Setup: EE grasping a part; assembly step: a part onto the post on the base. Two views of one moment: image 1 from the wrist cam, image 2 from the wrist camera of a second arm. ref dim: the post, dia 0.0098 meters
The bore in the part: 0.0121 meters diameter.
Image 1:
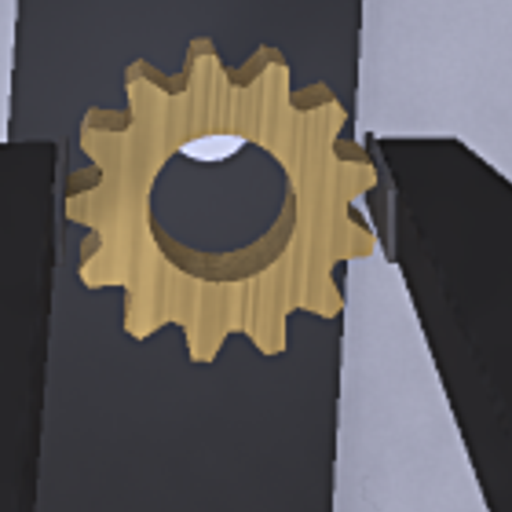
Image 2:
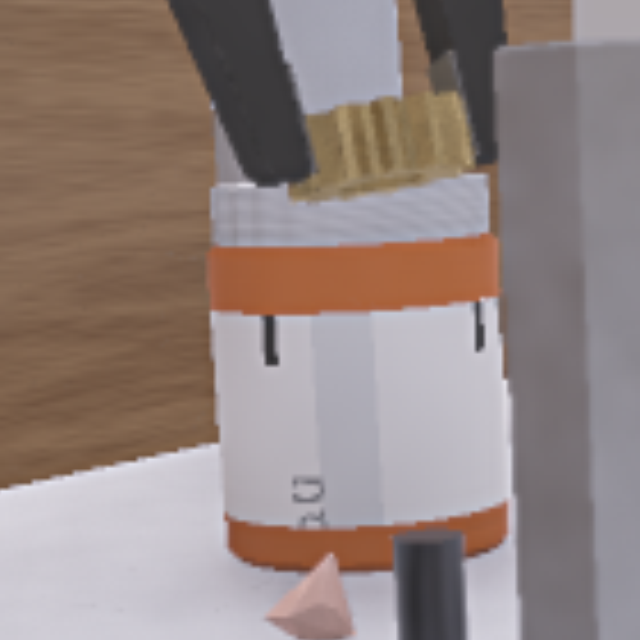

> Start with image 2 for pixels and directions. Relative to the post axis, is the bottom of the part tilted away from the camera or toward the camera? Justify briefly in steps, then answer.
If it were straight, the part would be seen about 88° from end-on
It's seen about 97° from end-on
Its tail end leans 97 - 88 = 9° away from the camera, so its bottom points toward the camera
=> toward

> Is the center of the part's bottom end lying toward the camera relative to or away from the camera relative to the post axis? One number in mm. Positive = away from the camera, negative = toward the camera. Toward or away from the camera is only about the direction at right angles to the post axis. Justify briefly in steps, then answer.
Bottom at x=382, y=184, post at x=427, y=535
Gap along the axis ≈ 47.2 mm
Pushed straight on, it lands at x=401, y=529
Its miss has a component of 7.1 px away from the camera
Scale that way ≈ 1.32 px/mm
Offset = 7.1 / 1.32 = 5.4 mm
=> 5.4

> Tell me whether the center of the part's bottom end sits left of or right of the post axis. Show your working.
Bottom at x=382, y=184, post at x=427, y=535
Gap along the axis ≈ 47.2 mm
Pushed straight on, it lands at x=401, y=529
Its miss has a component of 26.3 px left
Scale that way ≈ 7.31 px/mm
Offset = 26.3 / 7.31 = 3.6 mm
=> left

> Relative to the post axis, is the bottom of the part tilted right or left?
right
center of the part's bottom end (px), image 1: x=216, y=184
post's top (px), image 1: x=208, y=115
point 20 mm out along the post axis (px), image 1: x=211, y=113
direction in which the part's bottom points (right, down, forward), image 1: [0.02, -0.10, 0.99]
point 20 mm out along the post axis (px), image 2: x=420, y=389
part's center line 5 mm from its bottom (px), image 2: x=375, y=147
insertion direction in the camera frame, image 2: [0.05, 0.98, 0.19]
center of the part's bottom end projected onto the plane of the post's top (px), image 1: x=209, y=175
